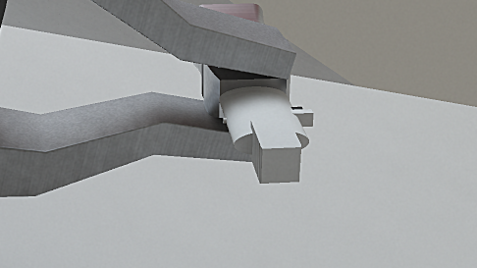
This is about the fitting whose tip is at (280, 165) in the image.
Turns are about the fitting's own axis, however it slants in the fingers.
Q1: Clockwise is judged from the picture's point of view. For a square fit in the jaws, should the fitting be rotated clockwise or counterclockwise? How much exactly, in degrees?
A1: 14.6° clockwise
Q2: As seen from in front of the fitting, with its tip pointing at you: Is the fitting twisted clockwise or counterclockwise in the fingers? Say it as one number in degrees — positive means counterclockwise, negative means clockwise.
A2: 14.6
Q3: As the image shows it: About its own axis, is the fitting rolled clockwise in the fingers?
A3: No
